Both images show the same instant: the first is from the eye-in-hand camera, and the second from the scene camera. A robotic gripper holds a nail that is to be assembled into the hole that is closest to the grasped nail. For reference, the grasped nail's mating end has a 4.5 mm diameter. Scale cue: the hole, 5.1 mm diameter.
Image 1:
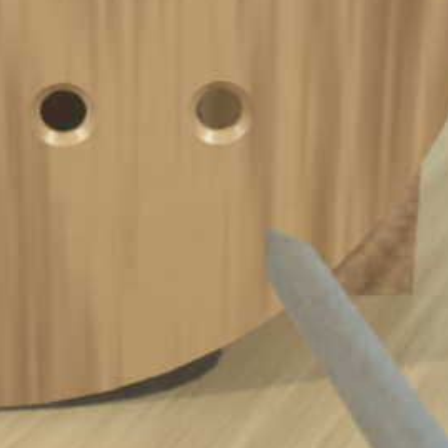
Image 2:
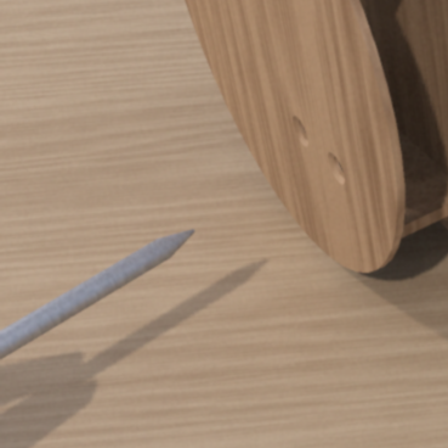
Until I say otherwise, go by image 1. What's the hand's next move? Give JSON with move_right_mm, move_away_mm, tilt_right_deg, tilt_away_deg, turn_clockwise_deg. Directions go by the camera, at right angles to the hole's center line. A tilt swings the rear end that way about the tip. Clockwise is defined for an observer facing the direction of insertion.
{"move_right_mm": -1.0, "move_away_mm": 0.3, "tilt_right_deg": -8, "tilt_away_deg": -5, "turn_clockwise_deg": 0}
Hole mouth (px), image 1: [220, 112]
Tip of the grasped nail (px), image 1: [267, 229]
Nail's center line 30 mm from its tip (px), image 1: [401, 431]
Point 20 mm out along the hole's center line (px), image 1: [241, 183]
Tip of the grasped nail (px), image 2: [194, 230]
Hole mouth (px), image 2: [336, 168]
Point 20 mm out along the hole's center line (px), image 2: [247, 206]
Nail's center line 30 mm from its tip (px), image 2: [53, 313]
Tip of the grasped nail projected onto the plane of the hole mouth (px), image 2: [337, 168]
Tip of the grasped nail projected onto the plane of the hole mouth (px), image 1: [228, 108]
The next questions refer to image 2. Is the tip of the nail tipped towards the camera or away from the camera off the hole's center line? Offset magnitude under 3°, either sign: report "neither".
Away
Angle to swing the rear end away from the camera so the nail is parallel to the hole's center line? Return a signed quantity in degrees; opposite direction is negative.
6
